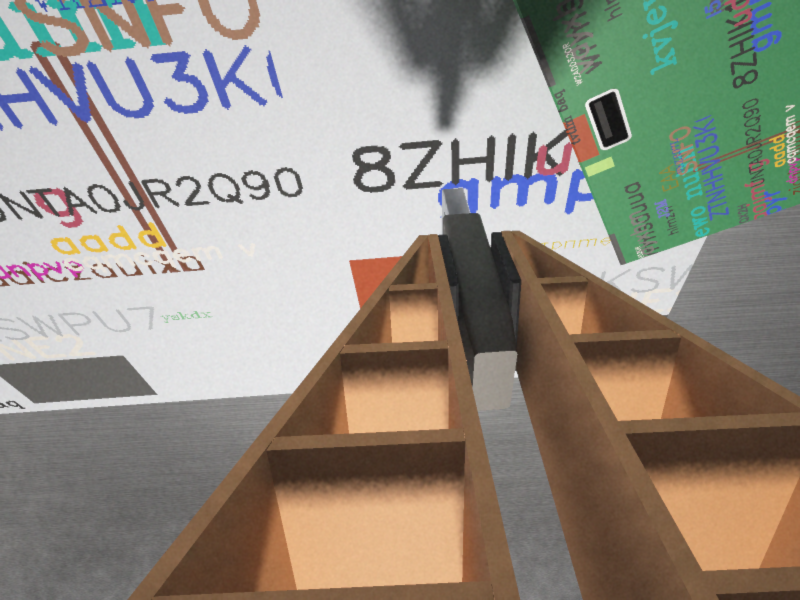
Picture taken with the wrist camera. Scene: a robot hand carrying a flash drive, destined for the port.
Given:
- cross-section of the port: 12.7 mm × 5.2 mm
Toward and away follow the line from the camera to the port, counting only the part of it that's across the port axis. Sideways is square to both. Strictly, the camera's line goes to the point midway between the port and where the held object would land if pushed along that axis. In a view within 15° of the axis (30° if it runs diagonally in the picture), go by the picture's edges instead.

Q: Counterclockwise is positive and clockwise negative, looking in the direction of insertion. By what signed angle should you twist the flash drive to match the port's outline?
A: +28°
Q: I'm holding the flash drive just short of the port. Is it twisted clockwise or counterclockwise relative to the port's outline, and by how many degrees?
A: Clockwise, 28 degrees.
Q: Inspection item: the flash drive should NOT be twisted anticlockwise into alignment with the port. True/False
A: False
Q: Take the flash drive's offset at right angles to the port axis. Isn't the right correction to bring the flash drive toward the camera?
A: Yes
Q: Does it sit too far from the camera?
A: Yes.
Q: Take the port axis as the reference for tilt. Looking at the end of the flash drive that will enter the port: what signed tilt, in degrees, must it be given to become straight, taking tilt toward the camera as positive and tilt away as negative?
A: 10°
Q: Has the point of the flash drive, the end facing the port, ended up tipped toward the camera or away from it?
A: Away from it
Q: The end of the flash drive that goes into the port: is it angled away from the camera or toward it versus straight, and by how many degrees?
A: Away from the camera, 10°
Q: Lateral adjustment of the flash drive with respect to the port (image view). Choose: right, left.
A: Right
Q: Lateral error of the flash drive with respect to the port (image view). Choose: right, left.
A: Left
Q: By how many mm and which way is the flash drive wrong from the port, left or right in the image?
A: 35 mm left
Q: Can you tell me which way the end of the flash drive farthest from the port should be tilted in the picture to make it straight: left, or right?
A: Left
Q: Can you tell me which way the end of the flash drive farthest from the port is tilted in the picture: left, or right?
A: Right
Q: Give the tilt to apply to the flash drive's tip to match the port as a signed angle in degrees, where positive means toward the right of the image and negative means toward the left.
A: +6°
